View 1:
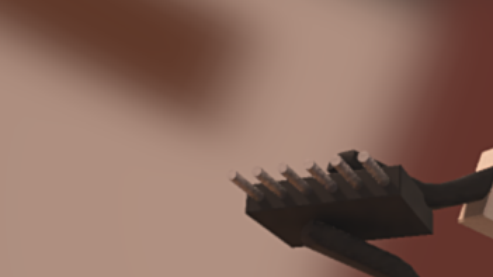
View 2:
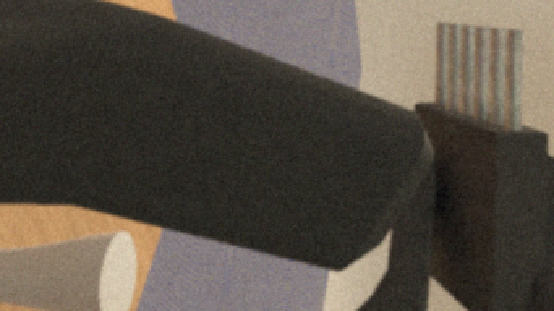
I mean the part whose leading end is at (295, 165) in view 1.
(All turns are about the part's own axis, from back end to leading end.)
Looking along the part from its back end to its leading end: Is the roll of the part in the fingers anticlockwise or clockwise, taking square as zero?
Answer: clockwise

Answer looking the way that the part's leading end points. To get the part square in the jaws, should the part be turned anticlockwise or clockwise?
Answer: anticlockwise
